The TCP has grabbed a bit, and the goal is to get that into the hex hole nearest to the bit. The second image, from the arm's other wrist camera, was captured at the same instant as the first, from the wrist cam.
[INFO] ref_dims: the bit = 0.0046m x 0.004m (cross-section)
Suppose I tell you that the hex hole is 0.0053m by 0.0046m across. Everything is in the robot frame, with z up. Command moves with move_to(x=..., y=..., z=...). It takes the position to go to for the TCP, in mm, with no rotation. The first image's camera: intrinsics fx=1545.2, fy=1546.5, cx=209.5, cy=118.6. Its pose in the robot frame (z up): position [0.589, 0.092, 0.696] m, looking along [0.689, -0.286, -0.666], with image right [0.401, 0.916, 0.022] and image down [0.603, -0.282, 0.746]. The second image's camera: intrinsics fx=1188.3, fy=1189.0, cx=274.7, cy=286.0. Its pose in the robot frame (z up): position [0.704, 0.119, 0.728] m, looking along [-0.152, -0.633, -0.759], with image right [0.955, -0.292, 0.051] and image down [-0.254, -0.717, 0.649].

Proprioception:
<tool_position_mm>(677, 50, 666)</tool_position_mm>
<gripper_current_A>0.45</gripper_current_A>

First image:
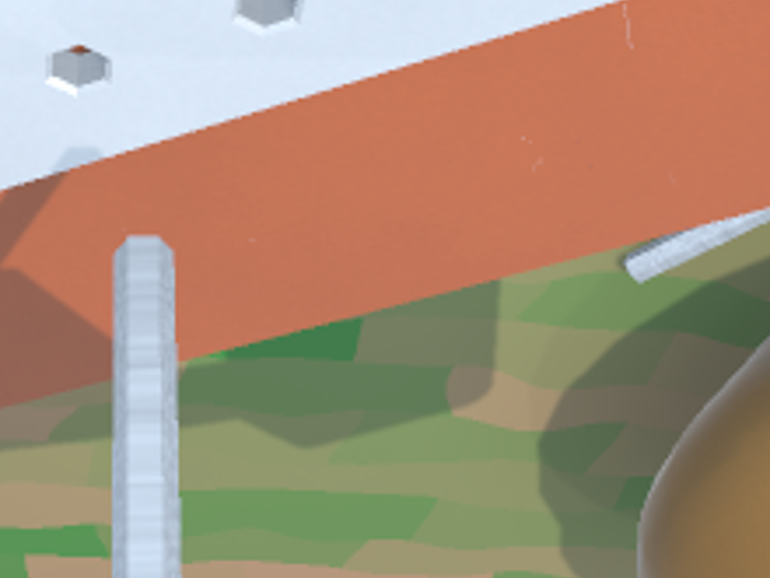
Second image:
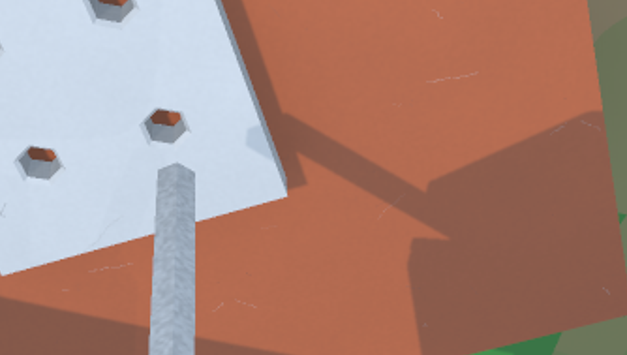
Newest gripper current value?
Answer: 0.45 A
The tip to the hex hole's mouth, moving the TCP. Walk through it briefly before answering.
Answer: Now at (677, 50, 666)
Move by (-3, -5, -18)
x: 677 - 3 = 674
y: 50 - 5 = 45
z: 666 - 18 = 648
Answer: move_to(x=674, y=45, z=648)
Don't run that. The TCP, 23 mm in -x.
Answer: move_to(x=654, y=50, z=666)
